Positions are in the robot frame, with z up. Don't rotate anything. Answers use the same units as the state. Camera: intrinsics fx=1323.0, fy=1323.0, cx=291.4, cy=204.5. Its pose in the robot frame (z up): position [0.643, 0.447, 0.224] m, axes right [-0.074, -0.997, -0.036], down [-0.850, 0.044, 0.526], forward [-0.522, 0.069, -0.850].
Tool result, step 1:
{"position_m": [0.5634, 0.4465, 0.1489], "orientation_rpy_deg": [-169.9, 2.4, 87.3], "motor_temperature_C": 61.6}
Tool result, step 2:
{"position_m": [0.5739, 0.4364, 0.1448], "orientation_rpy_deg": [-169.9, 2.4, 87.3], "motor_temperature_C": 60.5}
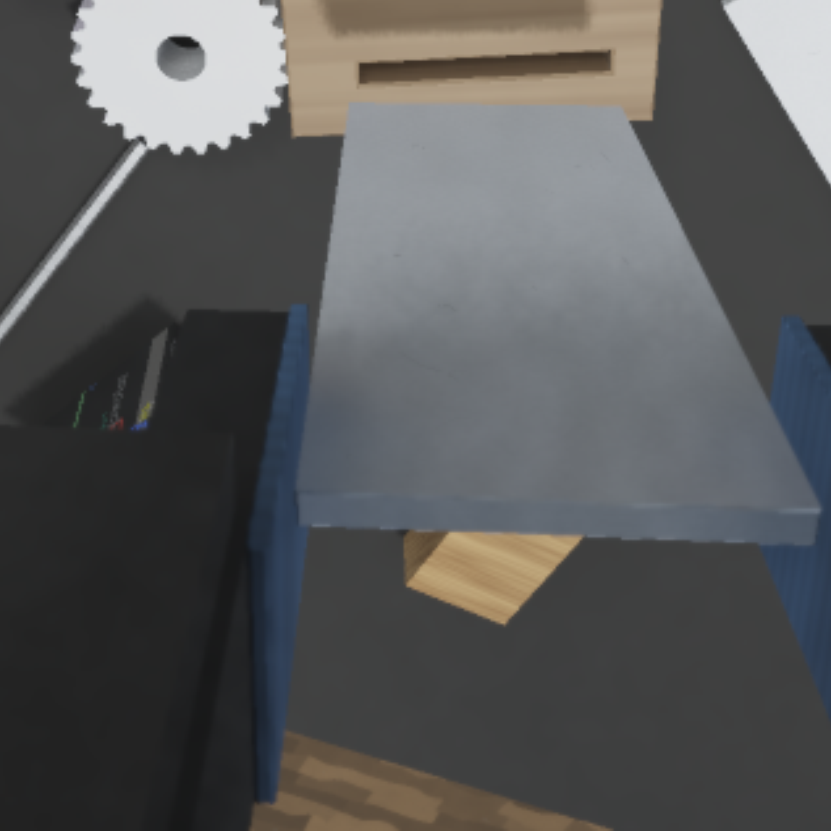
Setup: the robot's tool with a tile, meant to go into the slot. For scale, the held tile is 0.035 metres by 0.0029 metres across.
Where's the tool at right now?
[0.5739, 0.4364, 0.1448]
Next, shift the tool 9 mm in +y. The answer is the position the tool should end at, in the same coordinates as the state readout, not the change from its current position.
[0.5739, 0.4454, 0.1448]
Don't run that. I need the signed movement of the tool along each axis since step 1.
[0.0105, -0.0101, -0.0041]
